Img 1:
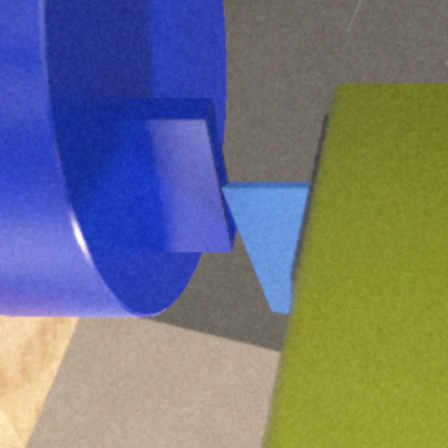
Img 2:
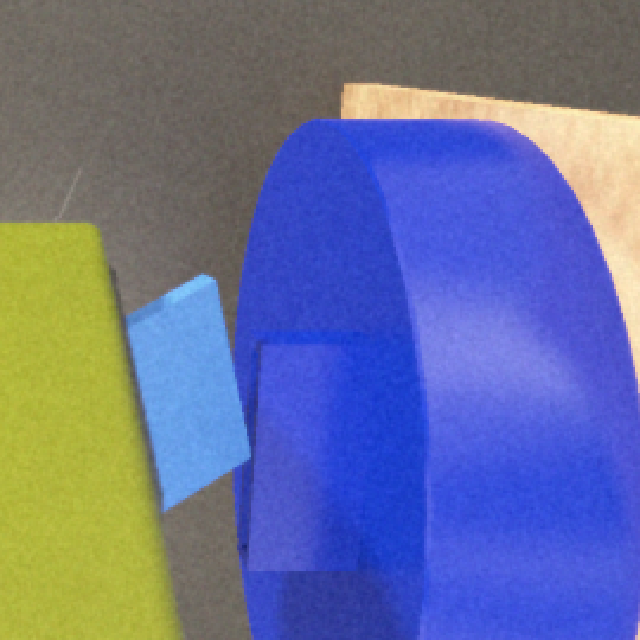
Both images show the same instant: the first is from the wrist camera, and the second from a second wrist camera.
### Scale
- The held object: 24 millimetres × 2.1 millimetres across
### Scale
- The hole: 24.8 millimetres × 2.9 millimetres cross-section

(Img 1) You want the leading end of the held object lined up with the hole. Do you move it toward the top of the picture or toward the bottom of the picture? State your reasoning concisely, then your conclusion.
Leading end at (250, 248), hole at (222, 179)
Gap along the axis ≈ 3.7 mm
Pushed straight in, it lands at (228, 248)
Its miss has a component of 69.6 px toward the bottom of the picture
Scale that way ≈ 6.21 px/mm
Offset = 69.6 / 6.21 = 11.2 mm
Final answer: Up
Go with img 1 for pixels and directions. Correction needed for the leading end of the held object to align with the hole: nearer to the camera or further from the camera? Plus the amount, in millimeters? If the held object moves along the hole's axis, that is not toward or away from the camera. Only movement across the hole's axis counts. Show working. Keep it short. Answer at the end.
Img 1: leading end at (250, 248), hole at (222, 179)
Img 2: leading end at (229, 368), hole at (248, 451)
Let g be the gap along the axis, d the offset away from img 1's camera, and s the offset downward in img 1
s ≈ 11.2 mm
In img 1 it looks 4.6 mm out along the axis: 0.97 g + 0.23 d - 0.01 s = 4.6
In img 2 it looks -9.1 mm across the axis (down is positive): -0.91 d - 0.41 s = -9.1
Solving: g = 3.7 mm, d = 5.0 mm
Final answer: 5.0 mm nearer
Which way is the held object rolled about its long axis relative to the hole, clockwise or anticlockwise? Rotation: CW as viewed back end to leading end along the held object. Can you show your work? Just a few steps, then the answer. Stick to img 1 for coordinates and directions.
Across its leading end, its midline runs from (225, 185) to (274, 307)
Matched to the hole, that would run from (215, 194) to (282, 297)
So it's rolled about 12° clockwise
Final answer: Clockwise
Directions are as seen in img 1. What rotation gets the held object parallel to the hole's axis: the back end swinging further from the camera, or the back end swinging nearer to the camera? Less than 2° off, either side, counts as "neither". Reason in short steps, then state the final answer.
If it were straight, the held object would be seen about 79° from end-on
It's seen about 47° from end-on
Its back end leans 79 - 47 = 32° nearer to the camera, so its leading end points further from the camera
Final answer: Further
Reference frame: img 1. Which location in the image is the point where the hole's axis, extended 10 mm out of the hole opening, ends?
(285, 179)
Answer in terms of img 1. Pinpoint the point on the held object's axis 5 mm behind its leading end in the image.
(273, 250)
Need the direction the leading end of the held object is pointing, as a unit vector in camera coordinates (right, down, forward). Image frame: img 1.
[-0.85, 0.03, 0.53]
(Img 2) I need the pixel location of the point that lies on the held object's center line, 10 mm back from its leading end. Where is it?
(156, 411)
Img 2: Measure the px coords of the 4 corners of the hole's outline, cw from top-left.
(252, 346), (258, 353), (245, 554), (240, 543)
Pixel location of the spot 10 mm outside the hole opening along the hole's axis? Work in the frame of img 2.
(163, 451)
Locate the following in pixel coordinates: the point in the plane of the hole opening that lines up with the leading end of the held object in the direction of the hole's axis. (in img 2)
(263, 368)
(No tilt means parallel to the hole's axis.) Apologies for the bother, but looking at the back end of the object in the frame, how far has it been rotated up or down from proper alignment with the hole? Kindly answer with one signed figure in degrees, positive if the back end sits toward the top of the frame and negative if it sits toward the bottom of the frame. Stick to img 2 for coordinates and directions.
-28°
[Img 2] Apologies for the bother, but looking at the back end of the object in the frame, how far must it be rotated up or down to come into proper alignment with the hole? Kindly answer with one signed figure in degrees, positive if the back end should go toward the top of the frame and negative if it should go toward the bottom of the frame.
+28°
